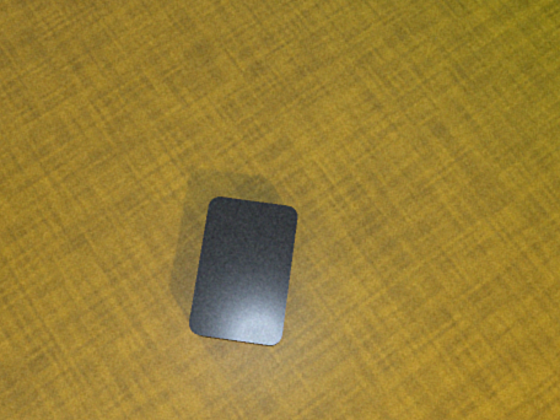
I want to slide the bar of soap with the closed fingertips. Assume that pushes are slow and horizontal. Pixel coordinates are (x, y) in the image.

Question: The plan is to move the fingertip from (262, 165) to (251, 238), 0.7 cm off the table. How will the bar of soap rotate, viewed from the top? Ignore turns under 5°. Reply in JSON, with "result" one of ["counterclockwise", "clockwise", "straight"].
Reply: {"result": "straight"}
